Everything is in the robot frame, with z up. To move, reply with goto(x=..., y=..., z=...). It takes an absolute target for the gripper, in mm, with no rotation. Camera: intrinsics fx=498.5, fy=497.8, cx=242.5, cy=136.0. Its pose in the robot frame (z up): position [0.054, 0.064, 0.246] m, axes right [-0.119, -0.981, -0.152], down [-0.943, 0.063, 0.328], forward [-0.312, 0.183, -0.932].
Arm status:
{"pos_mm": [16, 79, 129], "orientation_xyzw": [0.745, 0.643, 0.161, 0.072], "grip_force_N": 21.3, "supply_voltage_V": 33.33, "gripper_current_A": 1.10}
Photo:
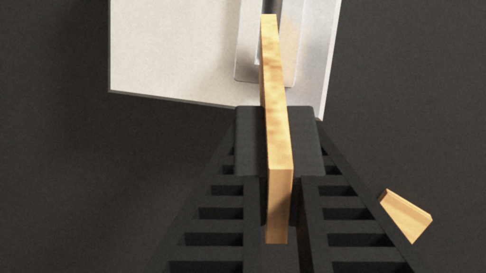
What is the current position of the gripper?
[16, 79, 129]
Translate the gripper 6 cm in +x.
goto(x=76, y=79, z=129)
